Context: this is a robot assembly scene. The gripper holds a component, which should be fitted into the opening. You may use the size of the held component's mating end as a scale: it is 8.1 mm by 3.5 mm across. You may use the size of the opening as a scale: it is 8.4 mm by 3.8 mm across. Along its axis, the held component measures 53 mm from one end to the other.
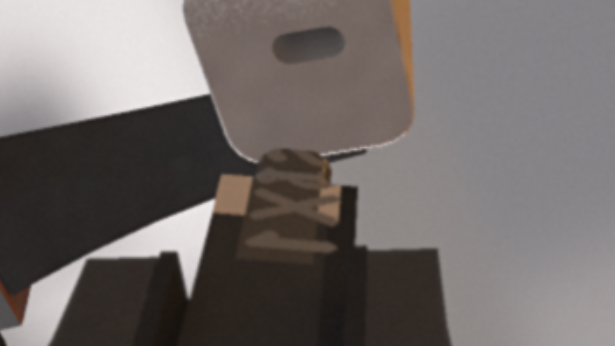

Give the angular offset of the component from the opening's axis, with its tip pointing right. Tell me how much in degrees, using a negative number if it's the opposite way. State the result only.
+1
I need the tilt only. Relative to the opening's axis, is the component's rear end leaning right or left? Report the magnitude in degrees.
Left, 1°
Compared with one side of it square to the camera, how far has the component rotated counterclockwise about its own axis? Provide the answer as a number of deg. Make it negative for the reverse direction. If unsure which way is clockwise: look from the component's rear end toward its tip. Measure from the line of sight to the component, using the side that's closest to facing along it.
+5
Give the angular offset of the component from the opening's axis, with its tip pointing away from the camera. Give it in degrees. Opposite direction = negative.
+6
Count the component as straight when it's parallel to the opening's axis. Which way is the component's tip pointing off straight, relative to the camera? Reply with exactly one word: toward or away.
away
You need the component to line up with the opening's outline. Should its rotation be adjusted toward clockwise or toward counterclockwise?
It should be adjusted toward counterclockwise.
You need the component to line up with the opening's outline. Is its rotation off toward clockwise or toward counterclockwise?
It's off toward clockwise.
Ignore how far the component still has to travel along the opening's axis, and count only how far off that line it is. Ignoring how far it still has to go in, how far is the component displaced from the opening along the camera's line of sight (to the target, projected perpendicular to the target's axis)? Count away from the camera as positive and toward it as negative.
+7 mm
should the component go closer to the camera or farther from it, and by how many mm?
closer to the camera, 7 mm
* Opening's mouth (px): (308,45)
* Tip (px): (295,160)
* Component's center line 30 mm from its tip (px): (272,319)
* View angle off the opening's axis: 28°
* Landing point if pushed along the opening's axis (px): (302,102)
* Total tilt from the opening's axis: 6°
